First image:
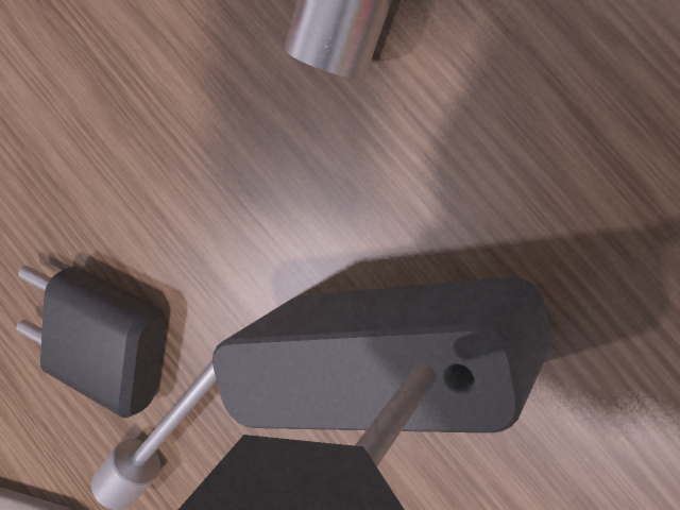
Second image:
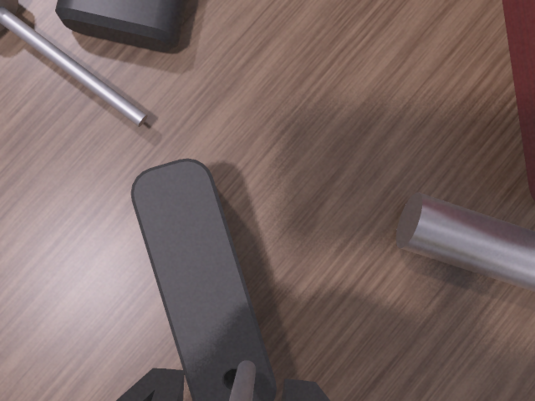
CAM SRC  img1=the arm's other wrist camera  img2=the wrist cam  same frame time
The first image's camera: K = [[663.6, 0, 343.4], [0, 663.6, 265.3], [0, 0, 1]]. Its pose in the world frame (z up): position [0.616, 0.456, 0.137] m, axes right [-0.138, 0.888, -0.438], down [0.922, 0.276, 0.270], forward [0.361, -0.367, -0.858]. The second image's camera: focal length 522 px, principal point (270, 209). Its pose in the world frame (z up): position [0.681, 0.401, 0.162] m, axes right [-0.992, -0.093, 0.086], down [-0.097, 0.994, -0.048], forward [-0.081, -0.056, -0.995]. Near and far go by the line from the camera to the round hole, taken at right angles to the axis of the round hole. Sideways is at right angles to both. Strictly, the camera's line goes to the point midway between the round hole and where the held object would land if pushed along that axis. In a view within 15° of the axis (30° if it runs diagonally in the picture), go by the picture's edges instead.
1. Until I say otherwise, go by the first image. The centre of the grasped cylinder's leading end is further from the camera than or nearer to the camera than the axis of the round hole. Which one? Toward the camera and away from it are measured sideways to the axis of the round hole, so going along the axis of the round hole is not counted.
nearer
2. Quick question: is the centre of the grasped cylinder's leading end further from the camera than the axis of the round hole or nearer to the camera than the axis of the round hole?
nearer
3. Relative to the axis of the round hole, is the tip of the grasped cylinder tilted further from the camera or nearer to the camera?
nearer
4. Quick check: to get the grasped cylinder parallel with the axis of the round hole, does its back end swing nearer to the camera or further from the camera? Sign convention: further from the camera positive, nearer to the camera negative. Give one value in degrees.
-5
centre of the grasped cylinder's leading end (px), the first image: (424, 375)
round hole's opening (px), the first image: (459, 378)
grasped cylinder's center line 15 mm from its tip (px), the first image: (389, 422)
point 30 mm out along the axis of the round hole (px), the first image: (397, 466)
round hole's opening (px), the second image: (234, 380)
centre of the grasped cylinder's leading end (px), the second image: (246, 369)
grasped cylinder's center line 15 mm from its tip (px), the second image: (243, 387)
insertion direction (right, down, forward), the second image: [-0.09, 0.05, 1.00]
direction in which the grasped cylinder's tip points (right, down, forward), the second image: [0.00, 0.06, 1.00]
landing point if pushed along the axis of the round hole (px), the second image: (245, 362)
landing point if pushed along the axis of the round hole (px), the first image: (437, 358)
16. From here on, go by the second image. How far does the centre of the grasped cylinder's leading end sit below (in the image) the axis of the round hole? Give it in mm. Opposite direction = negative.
-4
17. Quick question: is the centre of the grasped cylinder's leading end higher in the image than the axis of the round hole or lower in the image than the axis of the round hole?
higher
